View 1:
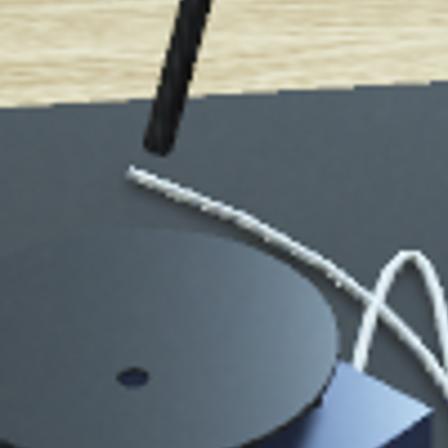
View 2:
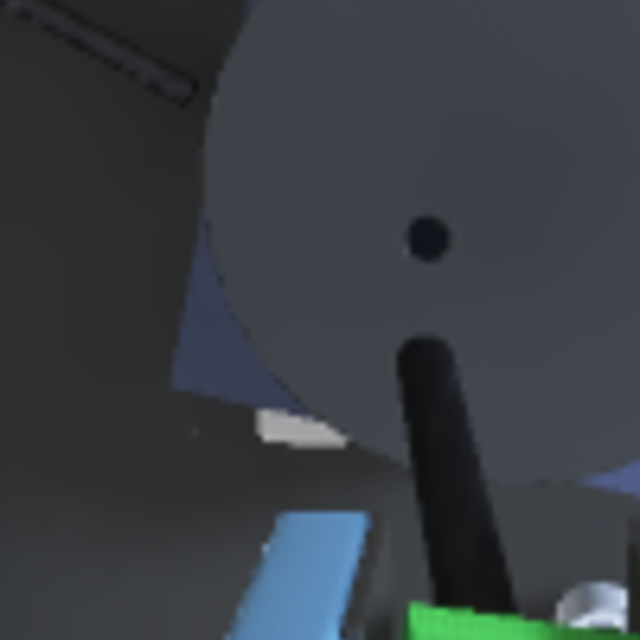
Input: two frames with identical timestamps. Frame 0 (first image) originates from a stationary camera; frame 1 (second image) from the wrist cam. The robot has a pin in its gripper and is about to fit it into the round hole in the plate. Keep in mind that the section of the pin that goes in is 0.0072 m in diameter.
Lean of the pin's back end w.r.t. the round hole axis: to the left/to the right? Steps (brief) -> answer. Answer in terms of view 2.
Leading end at [425, 362]
50 mm back along its center line: [471, 589]
If it were straight, that would be at [389, 489]
The difference has a component of 79.8 px to the right
At about 11.24 px/mm, that's 79.8 / 11.24 = 7.1 mm
Its back end leans asin(7.1 / 50) = 8° that way, so its leading end points to the left
Final answer: right

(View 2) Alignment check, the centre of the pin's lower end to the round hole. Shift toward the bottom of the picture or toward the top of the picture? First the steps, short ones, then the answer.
Leading end at [425, 362], round hole at [426, 239]
Gap along the axis ≈ 65.0 mm
Pushed straight in, it lands at [450, 274]
Its miss has a component of 34.9 px toward the bottom of the picture
Scale that way ≈ 5.99 px/mm
Offset = 34.9 / 5.99 = 5.8 mm
Final answer: up

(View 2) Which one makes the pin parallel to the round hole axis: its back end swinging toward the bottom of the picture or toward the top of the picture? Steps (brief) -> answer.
Leading end at [425, 362]
50 mm back along its center line: [471, 589]
If it were straight, that would be at [389, 489]
The difference has a component of 105.1 px toward the bottom of the picture
At about 10.59 px/mm, that's 105.1 / 10.59 = 9.9 mm
Its back end leans asin(9.9 / 50) = 11° that way, so its leading end points toward the top of the picture
Final answer: up
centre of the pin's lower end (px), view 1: [157, 147]
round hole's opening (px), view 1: [133, 377]
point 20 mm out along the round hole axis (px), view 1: [131, 310]
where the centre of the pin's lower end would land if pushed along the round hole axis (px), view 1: [162, 376]
